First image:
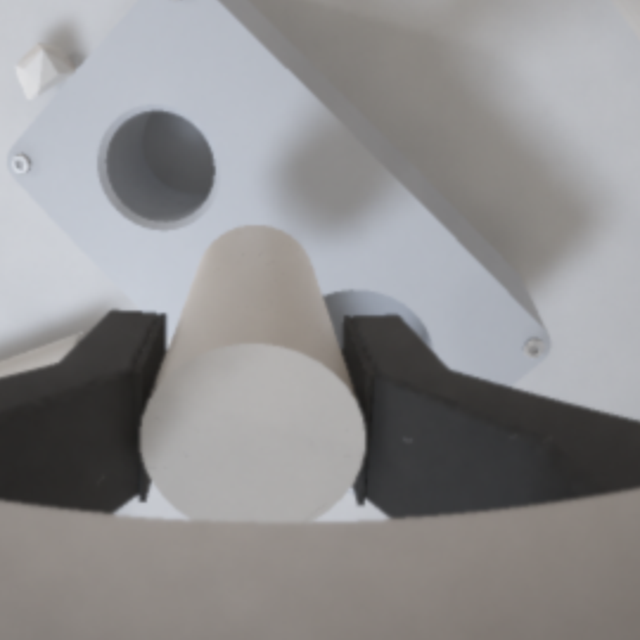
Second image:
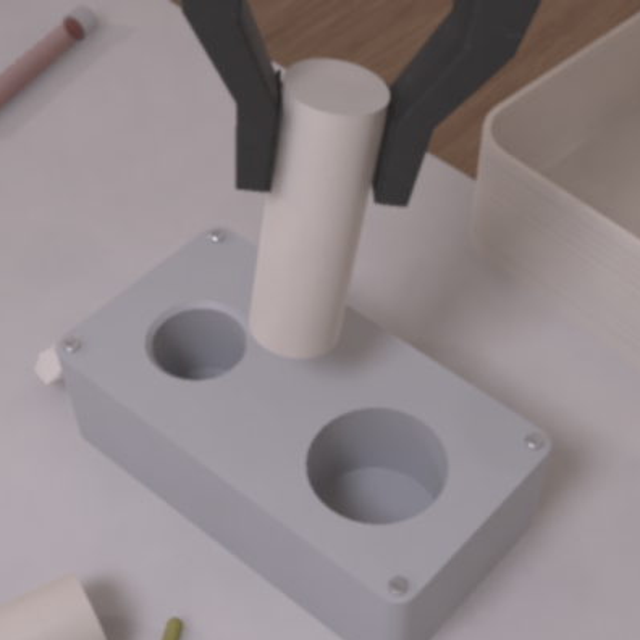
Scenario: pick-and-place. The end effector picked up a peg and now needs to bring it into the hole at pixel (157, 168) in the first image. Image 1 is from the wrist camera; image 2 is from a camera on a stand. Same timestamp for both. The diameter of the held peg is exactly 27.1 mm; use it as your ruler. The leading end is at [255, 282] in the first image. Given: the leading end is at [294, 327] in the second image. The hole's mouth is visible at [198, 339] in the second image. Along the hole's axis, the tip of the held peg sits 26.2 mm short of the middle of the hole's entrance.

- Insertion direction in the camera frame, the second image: [-0.03, 0.59, 0.81]
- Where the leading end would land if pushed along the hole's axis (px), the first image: [272, 245]
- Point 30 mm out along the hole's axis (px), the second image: [189, 274]
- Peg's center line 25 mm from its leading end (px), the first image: [254, 314]
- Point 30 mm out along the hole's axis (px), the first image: [117, 197]
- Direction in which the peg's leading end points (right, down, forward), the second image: [-0.19, 0.69, 0.70]
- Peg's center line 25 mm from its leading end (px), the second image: [305, 261]
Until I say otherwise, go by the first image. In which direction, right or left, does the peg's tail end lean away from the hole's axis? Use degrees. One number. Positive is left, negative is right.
-9
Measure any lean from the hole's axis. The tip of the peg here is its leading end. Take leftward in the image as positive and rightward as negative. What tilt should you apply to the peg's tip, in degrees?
-9°
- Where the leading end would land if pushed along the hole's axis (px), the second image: [296, 382]
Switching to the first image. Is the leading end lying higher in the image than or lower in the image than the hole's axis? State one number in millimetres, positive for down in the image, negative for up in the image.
19
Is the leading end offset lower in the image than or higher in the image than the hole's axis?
Lower
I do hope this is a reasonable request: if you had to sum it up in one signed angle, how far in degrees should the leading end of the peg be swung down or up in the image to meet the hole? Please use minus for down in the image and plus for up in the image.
+8°
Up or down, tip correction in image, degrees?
Up 8°
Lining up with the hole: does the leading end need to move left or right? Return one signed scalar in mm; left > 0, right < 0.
31
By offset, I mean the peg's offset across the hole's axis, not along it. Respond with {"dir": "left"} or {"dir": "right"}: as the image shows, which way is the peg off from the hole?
{"dir": "right"}
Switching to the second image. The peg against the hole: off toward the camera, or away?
toward the camera
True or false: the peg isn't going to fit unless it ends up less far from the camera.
False
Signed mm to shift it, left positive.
30 mm
